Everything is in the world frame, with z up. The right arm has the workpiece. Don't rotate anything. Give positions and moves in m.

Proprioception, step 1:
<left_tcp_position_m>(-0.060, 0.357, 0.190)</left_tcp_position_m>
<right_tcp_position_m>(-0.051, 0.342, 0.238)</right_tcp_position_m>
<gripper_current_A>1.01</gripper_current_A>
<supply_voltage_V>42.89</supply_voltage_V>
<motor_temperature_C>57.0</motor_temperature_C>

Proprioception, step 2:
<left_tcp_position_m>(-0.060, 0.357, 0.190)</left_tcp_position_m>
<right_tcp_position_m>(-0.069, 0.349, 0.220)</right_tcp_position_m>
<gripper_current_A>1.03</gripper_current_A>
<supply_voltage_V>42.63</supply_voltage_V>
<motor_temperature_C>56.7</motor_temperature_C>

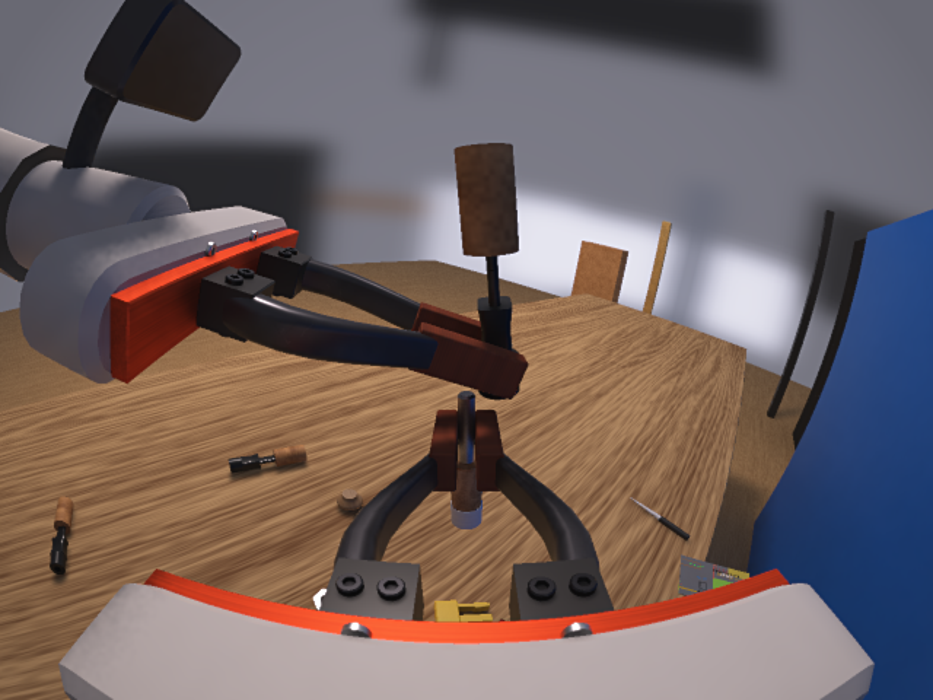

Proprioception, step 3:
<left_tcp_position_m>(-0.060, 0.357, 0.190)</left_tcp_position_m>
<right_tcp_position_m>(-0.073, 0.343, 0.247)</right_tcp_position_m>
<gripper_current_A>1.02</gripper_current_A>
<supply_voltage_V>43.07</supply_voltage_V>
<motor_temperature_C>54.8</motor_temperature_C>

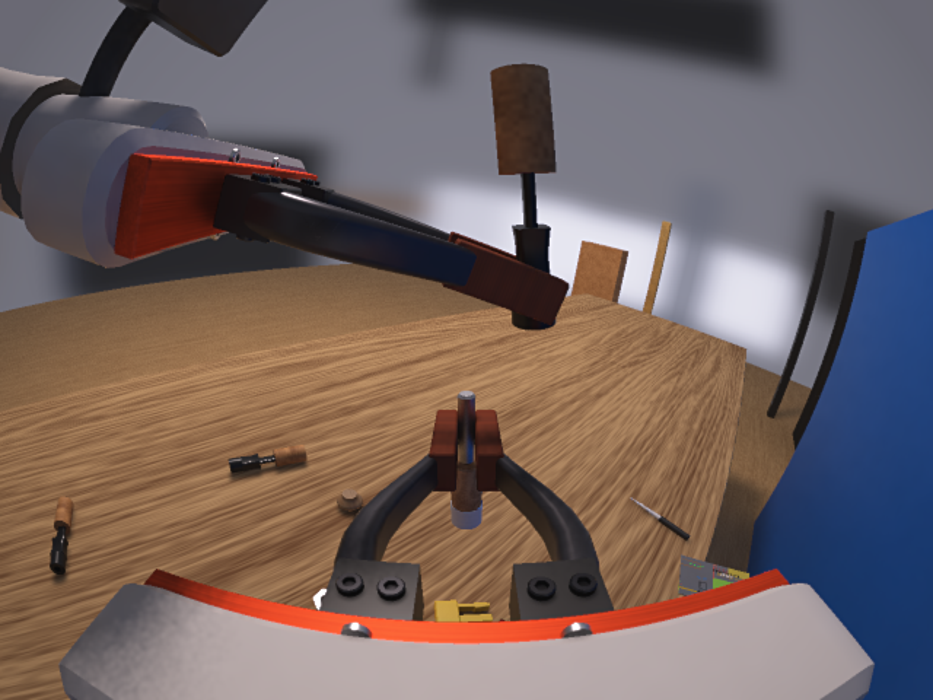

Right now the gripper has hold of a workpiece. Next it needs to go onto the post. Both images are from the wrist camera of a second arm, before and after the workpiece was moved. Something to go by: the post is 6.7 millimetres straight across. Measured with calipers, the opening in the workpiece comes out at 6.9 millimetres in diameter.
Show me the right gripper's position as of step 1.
(-0.051, 0.342, 0.238)
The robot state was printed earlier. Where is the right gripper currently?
(-0.073, 0.343, 0.247)
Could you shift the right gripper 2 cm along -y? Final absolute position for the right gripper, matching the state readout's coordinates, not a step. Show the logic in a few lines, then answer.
Now at (-0.073, 0.343, 0.247)
Move by (0.000, -0.020, 0.000)
x: -0.073 + 0.000 = -0.073
y: 0.343 - 0.020 = 0.323
z: 0.247 + 0.000 = 0.247
Answer: (-0.073, 0.323, 0.247)
